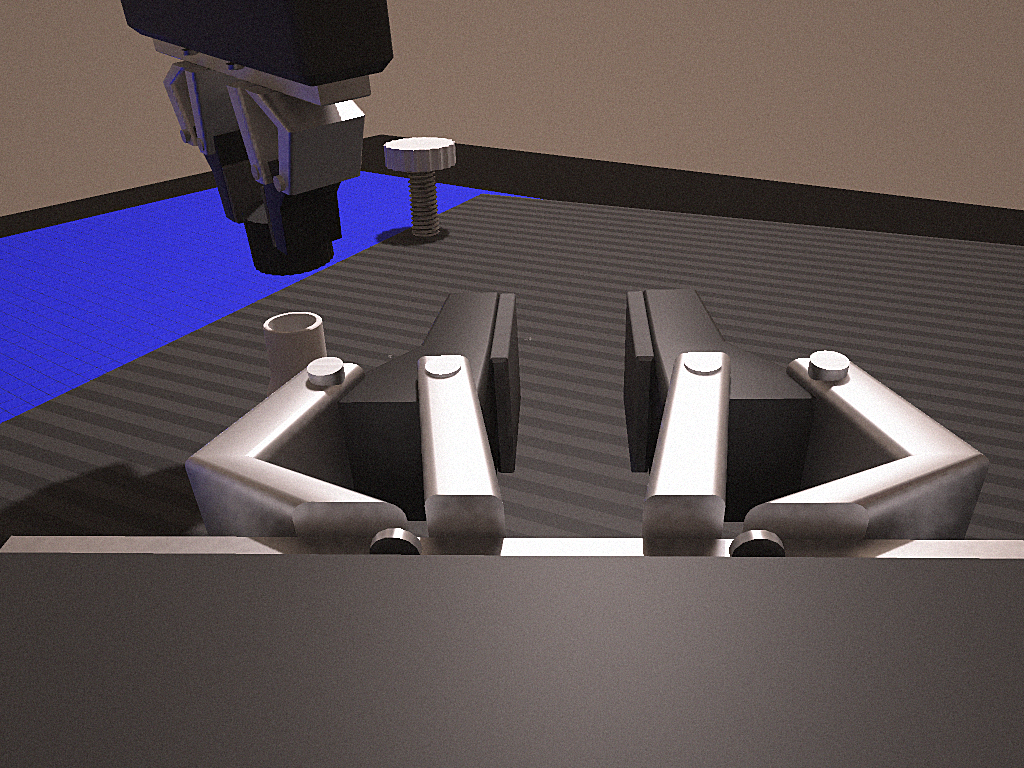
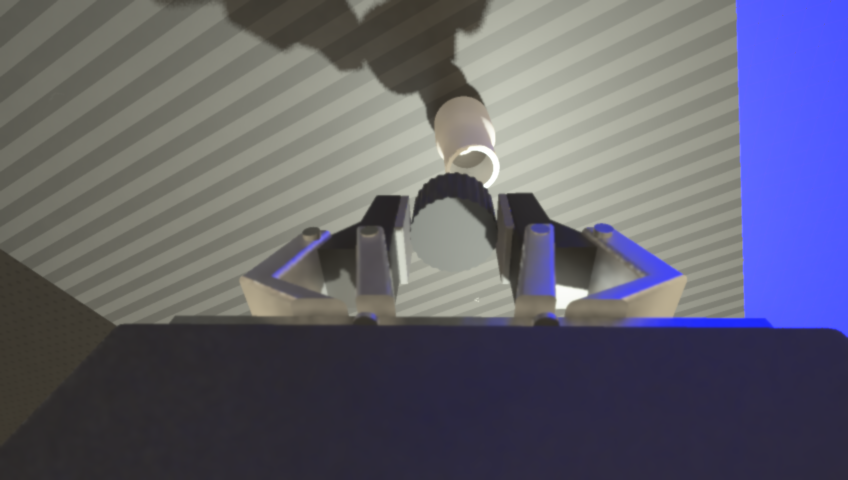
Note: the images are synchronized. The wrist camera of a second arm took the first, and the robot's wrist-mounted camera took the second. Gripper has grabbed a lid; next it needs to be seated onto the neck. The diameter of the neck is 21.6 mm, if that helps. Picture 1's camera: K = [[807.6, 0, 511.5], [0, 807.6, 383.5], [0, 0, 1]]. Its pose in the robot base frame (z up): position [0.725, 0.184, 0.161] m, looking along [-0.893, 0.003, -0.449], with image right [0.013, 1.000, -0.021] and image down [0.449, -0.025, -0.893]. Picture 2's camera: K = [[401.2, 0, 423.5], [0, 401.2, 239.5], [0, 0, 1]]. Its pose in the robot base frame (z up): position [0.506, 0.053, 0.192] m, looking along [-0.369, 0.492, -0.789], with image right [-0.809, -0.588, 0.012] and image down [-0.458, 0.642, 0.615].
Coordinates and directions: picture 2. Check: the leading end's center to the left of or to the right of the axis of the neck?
Left
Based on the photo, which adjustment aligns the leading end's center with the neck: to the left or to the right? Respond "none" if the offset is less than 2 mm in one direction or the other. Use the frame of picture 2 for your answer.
Right
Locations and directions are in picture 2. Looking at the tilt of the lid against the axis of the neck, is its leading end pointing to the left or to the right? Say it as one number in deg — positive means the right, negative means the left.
3
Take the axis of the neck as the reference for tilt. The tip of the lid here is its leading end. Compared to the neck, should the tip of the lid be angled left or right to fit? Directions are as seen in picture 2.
Left.
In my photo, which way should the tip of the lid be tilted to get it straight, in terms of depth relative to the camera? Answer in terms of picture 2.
Toward the camera
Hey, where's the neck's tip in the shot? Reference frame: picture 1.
(292, 322)
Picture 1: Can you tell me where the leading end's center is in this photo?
(294, 258)
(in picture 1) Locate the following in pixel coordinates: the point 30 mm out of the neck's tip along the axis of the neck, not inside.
(280, 244)
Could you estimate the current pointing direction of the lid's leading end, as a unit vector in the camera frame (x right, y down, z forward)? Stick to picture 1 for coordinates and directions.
[0.05, 0.84, 0.54]
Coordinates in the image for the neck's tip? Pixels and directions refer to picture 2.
(472, 170)
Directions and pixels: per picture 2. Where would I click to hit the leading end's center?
(453, 208)
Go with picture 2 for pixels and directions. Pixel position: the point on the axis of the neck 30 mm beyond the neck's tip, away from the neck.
(481, 211)
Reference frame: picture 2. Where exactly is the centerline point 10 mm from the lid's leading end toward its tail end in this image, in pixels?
(453, 223)
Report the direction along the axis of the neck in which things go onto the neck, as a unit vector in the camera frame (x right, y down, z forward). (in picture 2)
[-0.01, -0.61, 0.79]
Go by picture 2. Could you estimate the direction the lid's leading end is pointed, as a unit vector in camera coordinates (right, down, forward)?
[0.06, -0.54, 0.84]
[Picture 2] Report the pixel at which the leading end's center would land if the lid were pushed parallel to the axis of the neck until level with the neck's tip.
(448, 172)
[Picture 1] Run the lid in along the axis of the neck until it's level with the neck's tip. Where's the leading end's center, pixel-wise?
(304, 329)
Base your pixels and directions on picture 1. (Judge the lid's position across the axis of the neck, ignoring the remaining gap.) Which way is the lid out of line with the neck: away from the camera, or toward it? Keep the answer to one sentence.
It is out of line toward the camera.
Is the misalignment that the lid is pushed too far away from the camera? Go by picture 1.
No
